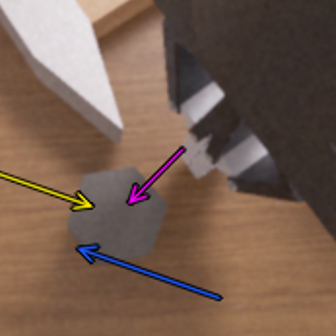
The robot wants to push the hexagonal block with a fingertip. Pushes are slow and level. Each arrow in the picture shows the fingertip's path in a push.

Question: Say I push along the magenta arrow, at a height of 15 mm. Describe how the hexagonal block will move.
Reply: It slides along with almost no turn.
